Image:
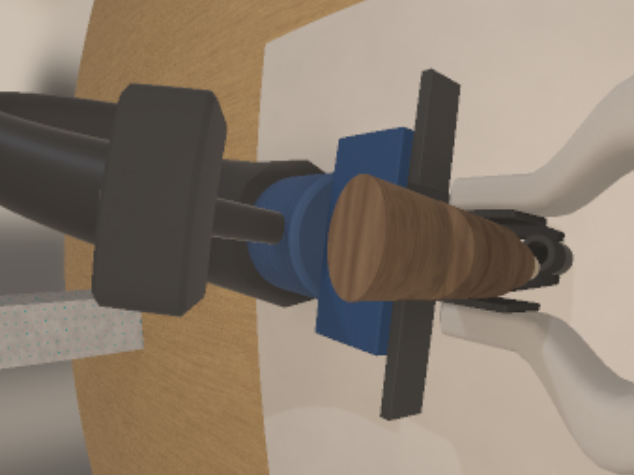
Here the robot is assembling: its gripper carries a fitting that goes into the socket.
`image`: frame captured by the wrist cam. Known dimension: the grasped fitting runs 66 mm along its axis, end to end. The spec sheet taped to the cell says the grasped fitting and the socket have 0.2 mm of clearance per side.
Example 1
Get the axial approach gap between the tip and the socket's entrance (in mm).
11.2 mm
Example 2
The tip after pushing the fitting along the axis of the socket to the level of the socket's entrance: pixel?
(540, 269)
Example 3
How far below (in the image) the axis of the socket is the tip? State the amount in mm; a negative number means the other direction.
3.9
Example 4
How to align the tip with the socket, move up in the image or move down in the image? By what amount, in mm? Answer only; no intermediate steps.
Up, 3.9 mm
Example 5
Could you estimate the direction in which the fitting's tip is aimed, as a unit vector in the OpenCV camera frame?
[0.50, 0.06, 0.87]
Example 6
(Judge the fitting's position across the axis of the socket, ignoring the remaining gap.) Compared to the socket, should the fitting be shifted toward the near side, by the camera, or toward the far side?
Toward the far side, 1.9 mm.
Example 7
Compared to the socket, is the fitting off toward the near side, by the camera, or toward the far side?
Toward the near side, 1.9 mm.
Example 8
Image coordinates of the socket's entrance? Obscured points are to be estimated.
(536, 253)
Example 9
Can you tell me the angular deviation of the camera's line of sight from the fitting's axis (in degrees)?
16°
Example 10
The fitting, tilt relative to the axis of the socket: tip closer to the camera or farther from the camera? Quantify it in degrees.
Farther, 2°
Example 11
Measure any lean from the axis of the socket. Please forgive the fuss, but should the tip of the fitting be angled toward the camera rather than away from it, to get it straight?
Yes
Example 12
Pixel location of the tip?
(527, 267)
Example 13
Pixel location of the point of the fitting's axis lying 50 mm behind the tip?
(428, 249)
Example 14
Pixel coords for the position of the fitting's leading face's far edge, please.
(515, 264)
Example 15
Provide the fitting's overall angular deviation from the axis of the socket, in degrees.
2°
